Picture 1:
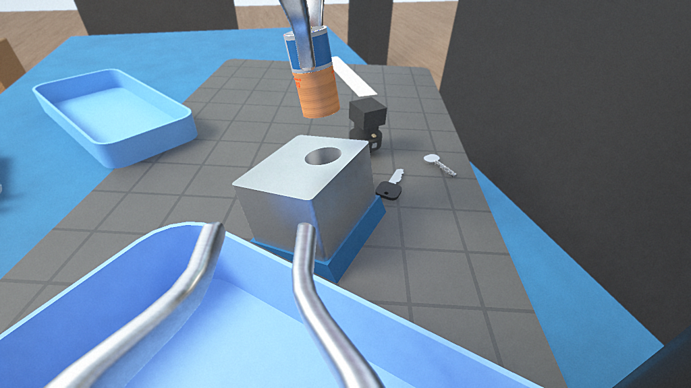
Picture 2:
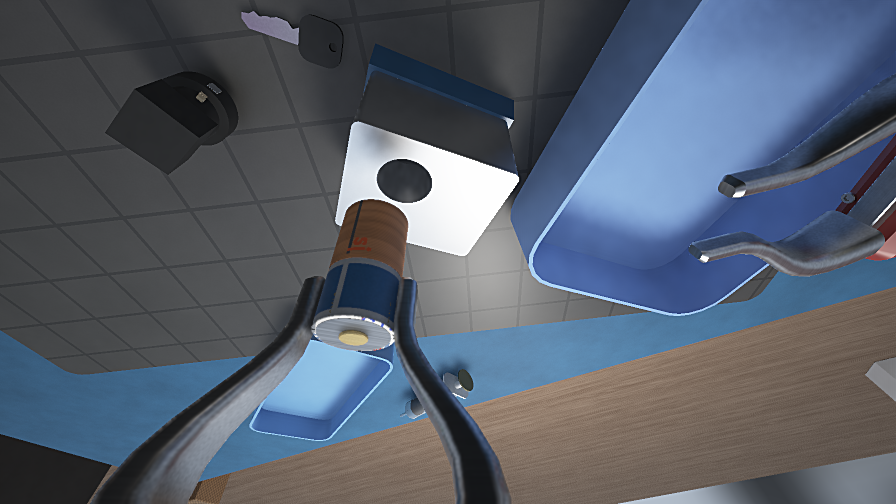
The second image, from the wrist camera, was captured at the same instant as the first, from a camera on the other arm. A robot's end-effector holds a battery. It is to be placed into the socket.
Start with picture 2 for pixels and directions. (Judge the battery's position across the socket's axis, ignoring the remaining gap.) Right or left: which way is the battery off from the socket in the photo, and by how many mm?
Left, 8.9 mm
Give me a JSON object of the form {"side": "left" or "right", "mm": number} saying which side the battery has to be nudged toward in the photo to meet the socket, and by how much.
{"side": "right", "mm": 8.9}
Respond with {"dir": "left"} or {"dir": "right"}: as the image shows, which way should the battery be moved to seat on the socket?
{"dir": "right"}
